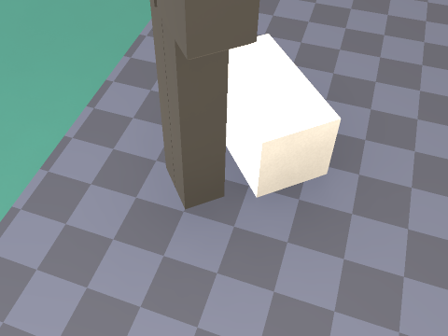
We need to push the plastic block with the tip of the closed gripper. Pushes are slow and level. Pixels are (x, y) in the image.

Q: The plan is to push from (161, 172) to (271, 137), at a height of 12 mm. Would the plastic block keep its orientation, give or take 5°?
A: No
